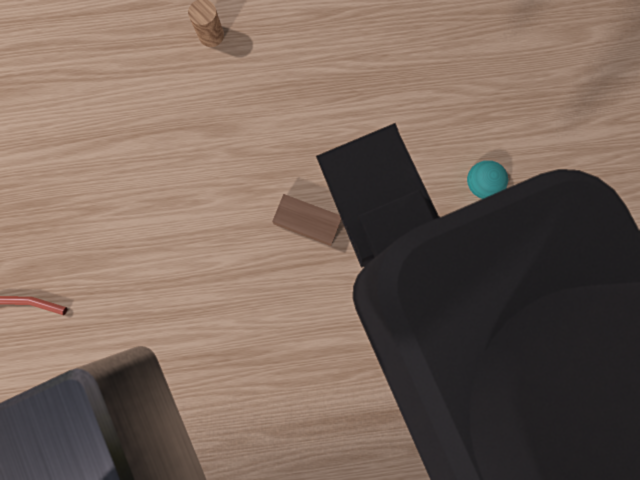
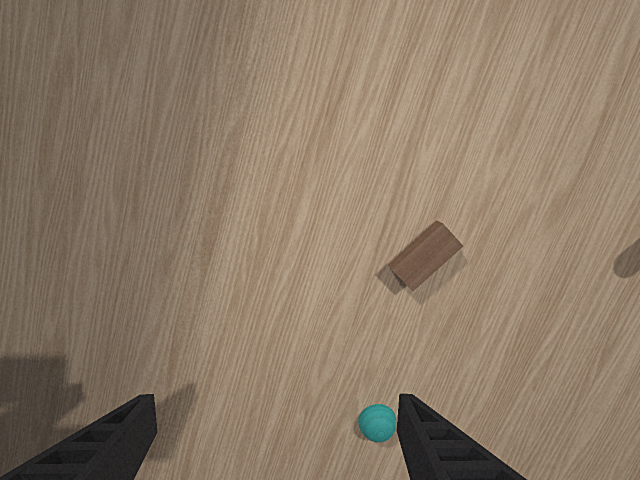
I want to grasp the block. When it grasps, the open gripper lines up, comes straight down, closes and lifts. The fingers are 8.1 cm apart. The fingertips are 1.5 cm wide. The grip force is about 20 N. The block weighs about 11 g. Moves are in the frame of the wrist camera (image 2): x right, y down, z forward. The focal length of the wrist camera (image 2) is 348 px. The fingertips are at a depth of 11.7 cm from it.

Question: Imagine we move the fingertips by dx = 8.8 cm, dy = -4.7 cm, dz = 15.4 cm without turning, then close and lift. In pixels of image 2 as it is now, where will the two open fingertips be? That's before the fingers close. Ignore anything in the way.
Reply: (363, 253) and (466, 254)

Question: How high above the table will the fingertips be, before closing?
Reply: 0.8 cm

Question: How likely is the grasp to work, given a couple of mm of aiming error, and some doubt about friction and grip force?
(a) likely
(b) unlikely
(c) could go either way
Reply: a
